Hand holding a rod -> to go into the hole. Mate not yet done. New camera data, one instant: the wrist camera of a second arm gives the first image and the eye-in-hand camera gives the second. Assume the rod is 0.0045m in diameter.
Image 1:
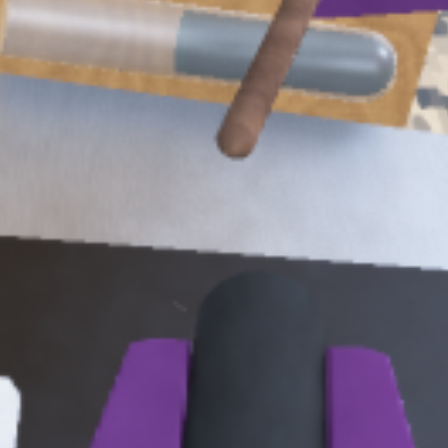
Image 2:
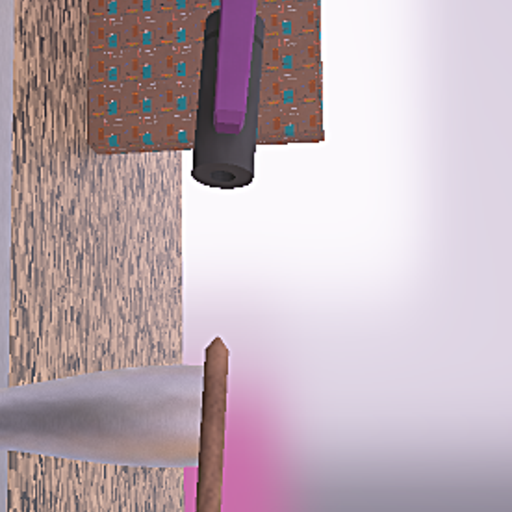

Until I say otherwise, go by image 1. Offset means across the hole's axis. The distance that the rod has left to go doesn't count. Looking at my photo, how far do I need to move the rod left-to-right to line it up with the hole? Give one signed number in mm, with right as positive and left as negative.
+4 mm
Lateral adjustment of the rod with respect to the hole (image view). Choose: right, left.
Right
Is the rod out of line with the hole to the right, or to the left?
left
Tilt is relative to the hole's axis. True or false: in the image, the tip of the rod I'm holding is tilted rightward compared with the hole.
False
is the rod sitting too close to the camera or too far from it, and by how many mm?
too close to the camera, 2 mm
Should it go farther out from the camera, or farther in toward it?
Farther out from the camera, 2 mm.
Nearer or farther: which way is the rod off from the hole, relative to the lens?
Nearer
